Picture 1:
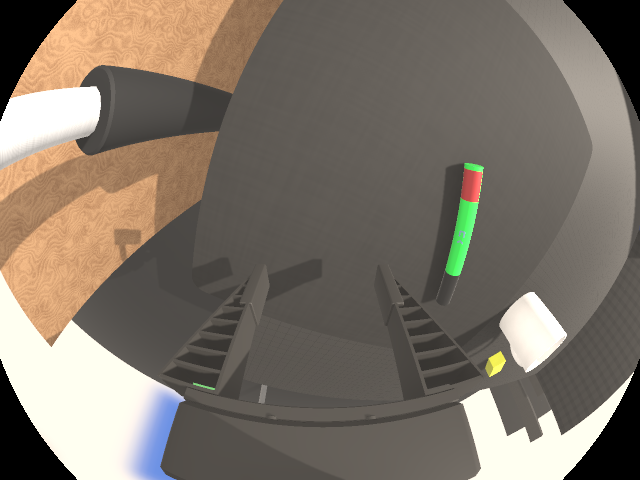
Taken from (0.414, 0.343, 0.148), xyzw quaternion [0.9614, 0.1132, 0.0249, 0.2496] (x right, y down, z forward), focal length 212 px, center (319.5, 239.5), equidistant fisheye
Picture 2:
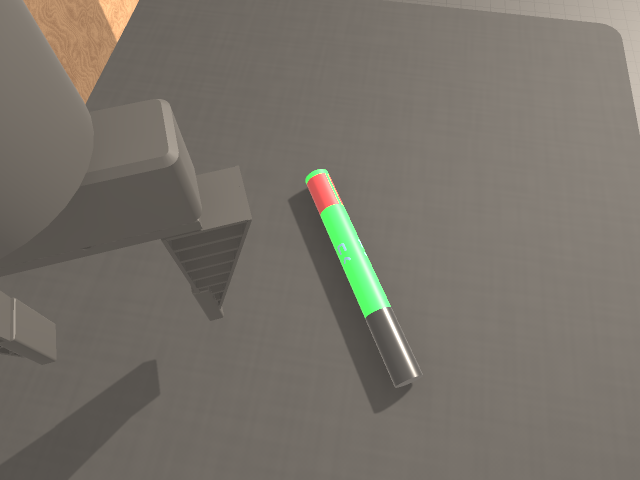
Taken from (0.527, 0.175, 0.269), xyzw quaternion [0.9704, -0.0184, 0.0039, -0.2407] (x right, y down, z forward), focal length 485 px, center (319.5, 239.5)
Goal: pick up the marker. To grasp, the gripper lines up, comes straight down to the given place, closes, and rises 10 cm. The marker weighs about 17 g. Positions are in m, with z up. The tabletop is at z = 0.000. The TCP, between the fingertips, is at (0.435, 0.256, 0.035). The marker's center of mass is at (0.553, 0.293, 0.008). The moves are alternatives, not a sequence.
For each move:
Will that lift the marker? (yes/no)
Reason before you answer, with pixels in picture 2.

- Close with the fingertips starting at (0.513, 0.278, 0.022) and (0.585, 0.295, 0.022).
Open fingertips: (288, 285) and (414, 253)
Their height above the table: 0.022 m
Way in: clear.
Between the pads: nothing. They close 0.006 m short of it.
Answer: no

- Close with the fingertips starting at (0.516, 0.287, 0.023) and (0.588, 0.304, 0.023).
Open fingertips: (293, 270) and (418, 238)
Their height above the table: 0.023 m
Way in: clear.
Between the pads: nothing. They close 0.007 m short of it.
Answer: no

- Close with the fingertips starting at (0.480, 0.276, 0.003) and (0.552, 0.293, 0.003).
Open fingertips: (234, 303) and (356, 272)
Their height above the table: 0.003 m
Way in: a finger hits the marker at (365, 277).
Answer: no

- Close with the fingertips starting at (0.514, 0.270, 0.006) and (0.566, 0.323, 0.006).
Open fingertips: (291, 309) and (374, 226)
Their height above the table: 0.006 m
Way in: clear.
The fingers overlap it by 0.011 m from their tips.
Width at the pads: 0.022 m
Once gripped, the pads press on it head-on.
Weight: about 17 g
Center of mass: (358, 268), 0.013 m horizontally from the middle of where it's gripped
The pads can hold that.
Answer: yes

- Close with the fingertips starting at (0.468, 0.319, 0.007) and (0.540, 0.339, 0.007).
Open fingertips: (217, 235) and (331, 204)
Their height above the table: 0.007 m
Way in: a finger hits the marker at (336, 208).
Answer: no
